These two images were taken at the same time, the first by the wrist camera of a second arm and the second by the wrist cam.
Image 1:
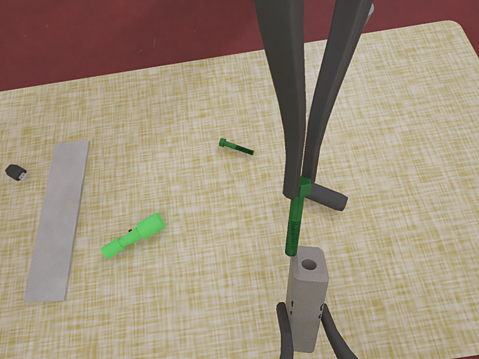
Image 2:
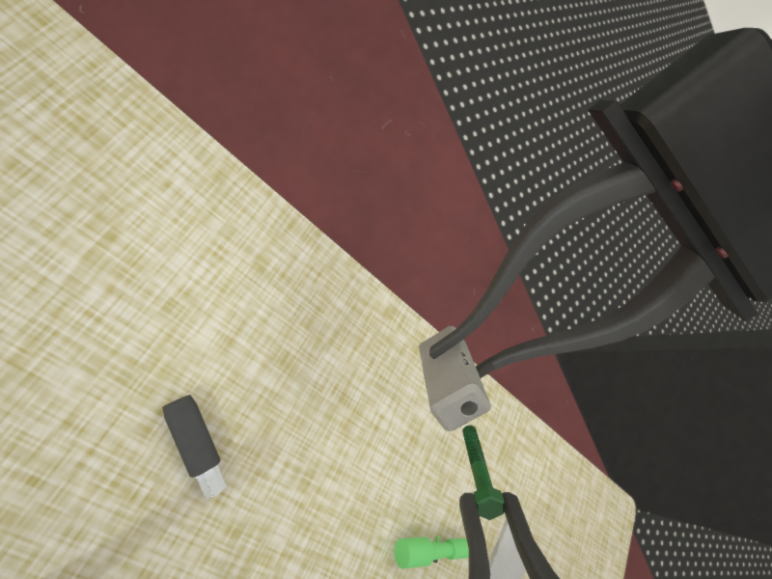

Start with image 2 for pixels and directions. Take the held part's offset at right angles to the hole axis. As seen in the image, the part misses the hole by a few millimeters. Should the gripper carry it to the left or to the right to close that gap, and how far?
To the right, 2.7 mm
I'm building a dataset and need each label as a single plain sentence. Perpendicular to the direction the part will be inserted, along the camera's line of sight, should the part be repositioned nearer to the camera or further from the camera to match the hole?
It should be repositioned nearer to the camera.
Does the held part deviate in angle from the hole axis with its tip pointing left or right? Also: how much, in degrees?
Right, 1°
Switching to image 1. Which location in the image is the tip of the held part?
(290, 252)
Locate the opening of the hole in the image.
(308, 263)
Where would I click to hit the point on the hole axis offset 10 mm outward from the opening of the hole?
(311, 247)
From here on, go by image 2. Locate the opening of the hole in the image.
(469, 409)
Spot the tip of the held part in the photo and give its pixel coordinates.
(469, 430)
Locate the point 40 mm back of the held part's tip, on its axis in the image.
(490, 509)
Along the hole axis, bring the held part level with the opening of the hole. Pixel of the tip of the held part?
(468, 428)
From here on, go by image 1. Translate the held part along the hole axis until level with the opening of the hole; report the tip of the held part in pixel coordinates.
(290, 254)
